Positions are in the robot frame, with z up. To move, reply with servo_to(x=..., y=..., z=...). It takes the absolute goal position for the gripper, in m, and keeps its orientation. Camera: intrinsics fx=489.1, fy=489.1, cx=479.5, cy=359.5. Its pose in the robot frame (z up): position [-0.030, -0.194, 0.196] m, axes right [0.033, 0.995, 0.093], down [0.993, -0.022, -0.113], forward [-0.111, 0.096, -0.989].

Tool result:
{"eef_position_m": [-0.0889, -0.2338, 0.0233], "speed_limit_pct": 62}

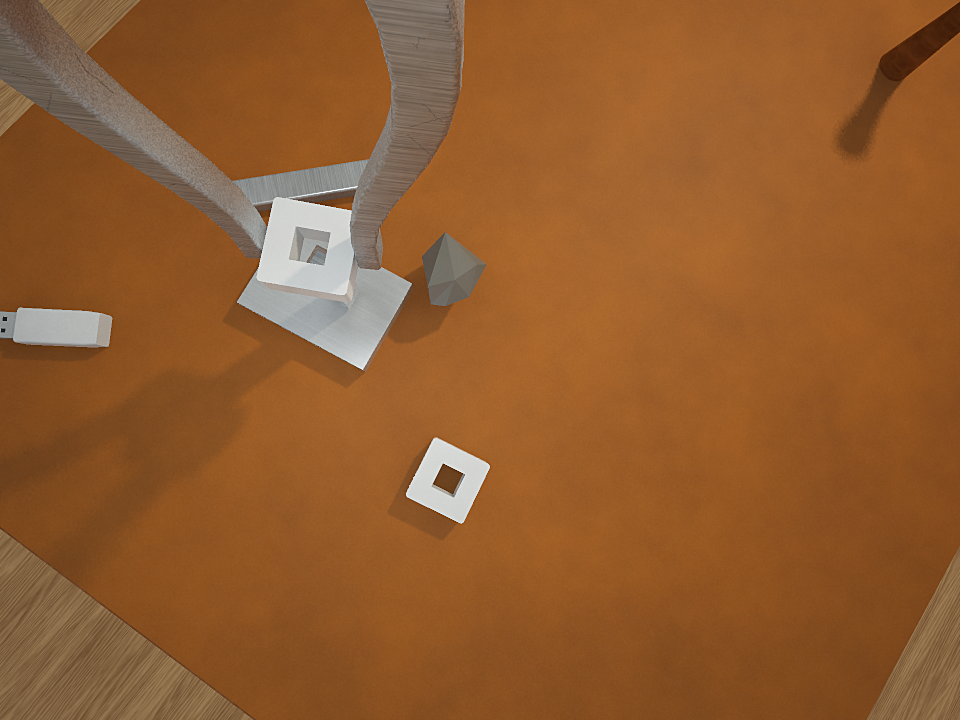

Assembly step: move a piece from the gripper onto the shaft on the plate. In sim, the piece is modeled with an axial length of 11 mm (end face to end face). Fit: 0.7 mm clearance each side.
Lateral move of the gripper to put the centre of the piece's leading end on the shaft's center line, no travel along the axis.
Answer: servo_to(x=-0.0889, y=-0.2339, z=0.0233)
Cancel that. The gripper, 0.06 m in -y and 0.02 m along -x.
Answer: servo_to(x=-0.1089, y=-0.2938, z=0.0233)
